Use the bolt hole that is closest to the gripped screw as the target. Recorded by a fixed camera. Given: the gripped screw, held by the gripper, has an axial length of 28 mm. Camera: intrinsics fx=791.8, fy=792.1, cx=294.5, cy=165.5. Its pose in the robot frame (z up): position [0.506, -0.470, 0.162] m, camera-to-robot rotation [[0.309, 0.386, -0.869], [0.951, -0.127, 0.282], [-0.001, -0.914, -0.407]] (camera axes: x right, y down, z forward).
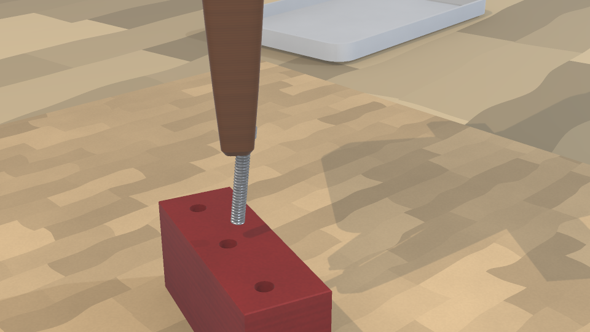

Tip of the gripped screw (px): [237, 221]
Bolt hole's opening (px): [228, 243]
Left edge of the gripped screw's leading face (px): [230, 221]
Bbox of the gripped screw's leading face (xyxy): [230, 218, 244, 225]
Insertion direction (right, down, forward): [0.00, 0.91, 0.41]
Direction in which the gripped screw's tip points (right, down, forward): [-0.10, 0.92, 0.39]
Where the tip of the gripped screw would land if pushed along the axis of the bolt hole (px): [238, 239]
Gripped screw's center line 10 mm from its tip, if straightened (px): [236, 188]
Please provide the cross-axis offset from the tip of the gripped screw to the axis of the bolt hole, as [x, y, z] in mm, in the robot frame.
[1.5, -3.2, 0.0]
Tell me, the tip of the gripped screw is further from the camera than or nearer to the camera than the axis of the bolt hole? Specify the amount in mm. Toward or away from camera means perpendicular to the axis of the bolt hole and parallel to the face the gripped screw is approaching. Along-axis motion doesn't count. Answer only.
2.2 mm further
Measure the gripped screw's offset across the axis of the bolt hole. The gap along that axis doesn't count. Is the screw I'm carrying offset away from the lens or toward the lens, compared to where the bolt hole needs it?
It's offset away from the lens.
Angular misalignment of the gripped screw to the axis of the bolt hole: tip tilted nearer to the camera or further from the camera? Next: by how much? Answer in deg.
0.6 deg nearer
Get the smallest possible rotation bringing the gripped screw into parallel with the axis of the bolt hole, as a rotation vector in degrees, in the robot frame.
[6, -1, 0]
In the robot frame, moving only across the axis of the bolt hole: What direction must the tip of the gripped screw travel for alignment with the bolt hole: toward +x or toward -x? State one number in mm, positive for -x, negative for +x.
-1.5
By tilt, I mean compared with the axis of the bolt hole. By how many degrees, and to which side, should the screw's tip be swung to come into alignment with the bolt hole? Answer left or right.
5.9 degrees, right
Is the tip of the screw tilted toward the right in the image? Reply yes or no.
no
